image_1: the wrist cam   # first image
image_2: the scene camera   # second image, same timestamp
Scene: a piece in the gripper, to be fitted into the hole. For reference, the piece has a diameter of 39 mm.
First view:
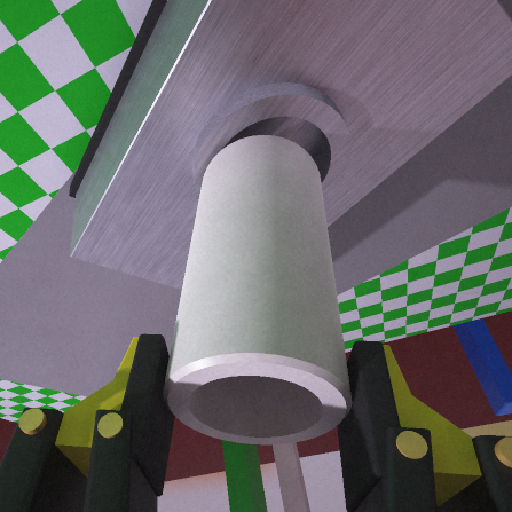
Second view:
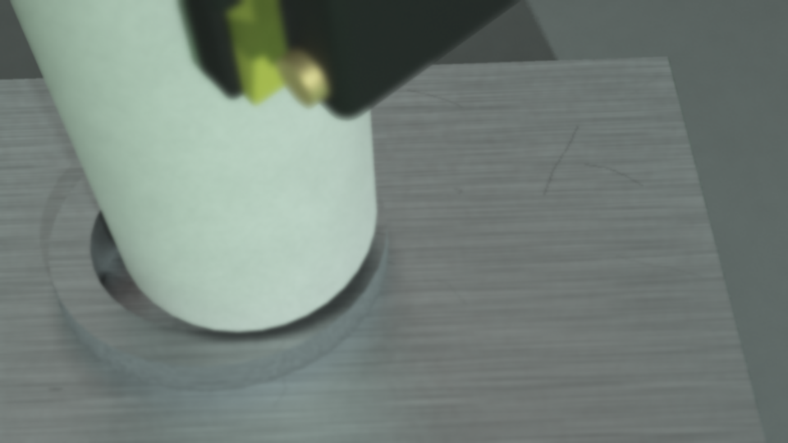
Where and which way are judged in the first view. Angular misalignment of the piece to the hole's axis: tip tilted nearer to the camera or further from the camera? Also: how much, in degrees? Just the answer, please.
11 deg further
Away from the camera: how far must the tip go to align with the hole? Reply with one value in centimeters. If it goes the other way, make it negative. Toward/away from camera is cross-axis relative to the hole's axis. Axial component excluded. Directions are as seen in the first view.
-0.15
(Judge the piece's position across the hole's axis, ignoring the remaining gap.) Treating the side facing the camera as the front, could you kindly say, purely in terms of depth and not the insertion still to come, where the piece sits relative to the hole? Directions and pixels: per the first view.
Behind it
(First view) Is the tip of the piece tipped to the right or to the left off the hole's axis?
right
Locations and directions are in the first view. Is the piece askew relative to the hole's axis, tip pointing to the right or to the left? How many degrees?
8 deg right
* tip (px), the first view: x=259, y=193
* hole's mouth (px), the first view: x=271, y=172
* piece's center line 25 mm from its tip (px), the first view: x=258, y=242
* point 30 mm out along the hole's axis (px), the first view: x=289, y=240
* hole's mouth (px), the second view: x=218, y=230
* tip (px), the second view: x=246, y=212
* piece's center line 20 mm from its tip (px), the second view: x=229, y=141
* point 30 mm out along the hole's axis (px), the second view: x=192, y=83
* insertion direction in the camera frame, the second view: [0.02, 0.68, 0.73]
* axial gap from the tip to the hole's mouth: 0.59 cm
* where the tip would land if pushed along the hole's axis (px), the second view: x=250, y=238
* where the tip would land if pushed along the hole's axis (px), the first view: x=257, y=181
